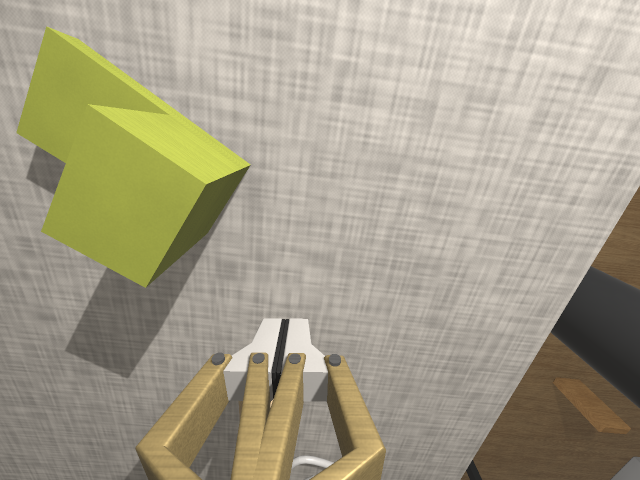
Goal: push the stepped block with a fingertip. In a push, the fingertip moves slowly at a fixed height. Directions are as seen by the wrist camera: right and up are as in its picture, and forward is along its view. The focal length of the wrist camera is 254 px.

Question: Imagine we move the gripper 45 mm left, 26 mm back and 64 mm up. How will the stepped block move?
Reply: It slides, and turns counterclockwise by about 10° (seen from above).
